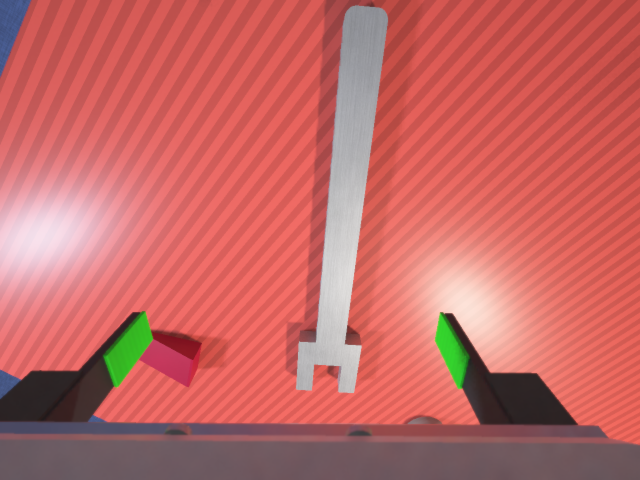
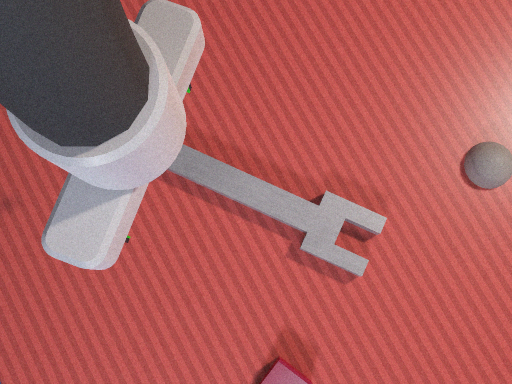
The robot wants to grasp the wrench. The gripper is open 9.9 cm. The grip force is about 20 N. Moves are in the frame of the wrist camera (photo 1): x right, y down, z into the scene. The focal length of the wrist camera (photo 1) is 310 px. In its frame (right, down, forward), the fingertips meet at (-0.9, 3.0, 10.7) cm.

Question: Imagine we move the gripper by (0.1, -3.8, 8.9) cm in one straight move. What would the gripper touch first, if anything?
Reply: Nothing

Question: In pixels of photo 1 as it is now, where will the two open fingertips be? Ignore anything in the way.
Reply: (227, 226) and (384, 226)
